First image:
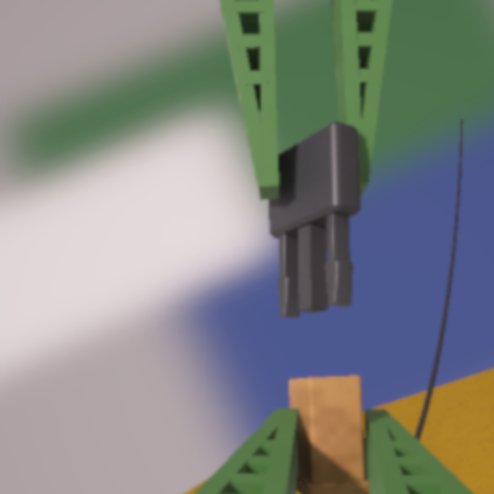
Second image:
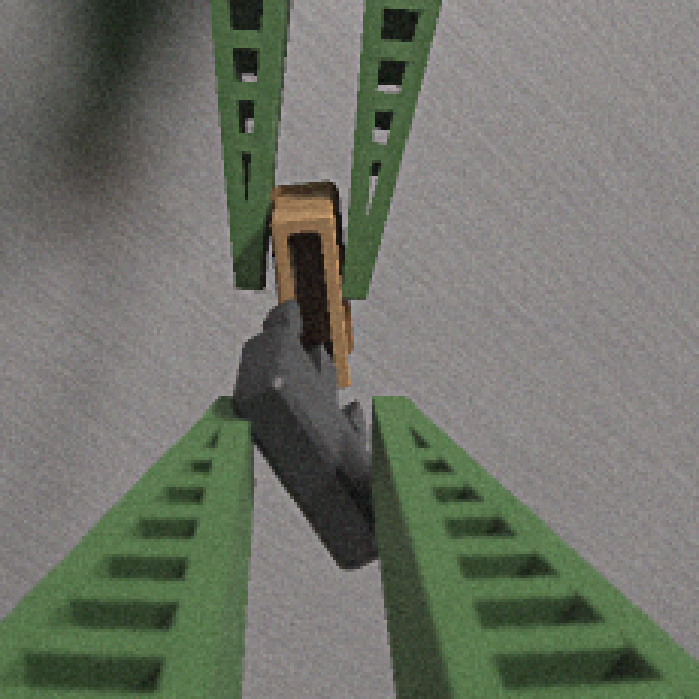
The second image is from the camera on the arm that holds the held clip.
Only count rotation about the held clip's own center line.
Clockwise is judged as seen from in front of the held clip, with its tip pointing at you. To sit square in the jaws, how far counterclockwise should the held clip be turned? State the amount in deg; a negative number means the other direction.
+30.9
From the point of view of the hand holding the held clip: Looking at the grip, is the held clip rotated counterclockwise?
yes
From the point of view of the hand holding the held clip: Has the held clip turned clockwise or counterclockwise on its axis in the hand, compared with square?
counterclockwise
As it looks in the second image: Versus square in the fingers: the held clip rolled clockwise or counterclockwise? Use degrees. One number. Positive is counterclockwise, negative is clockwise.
+30.9
